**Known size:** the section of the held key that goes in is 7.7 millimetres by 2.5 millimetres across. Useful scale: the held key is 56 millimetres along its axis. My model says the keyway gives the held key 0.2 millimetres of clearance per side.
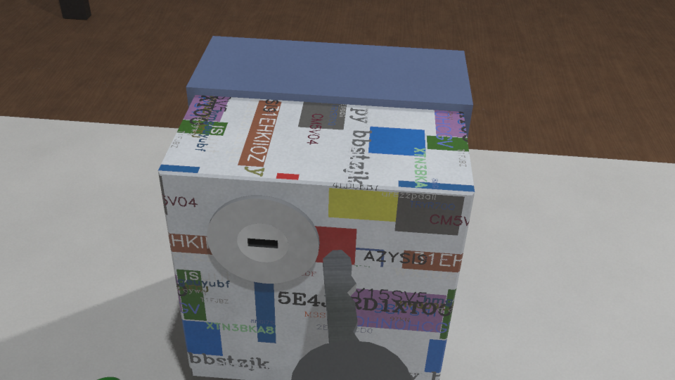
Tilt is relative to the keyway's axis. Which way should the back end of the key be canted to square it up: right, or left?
It should be canted left.
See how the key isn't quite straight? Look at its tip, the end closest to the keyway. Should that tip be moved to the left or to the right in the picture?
Right
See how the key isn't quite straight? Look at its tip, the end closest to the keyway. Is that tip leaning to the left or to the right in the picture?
Left
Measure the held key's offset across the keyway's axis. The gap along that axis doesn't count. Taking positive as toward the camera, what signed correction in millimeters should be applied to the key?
-4 mm
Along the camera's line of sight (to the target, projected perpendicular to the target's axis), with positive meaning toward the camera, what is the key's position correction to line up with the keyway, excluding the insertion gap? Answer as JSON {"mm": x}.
{"mm": -4}
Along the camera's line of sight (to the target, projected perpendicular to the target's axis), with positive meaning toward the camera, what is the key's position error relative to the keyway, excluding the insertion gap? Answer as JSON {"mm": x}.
{"mm": 4}
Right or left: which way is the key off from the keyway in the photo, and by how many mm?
Right, 20 mm
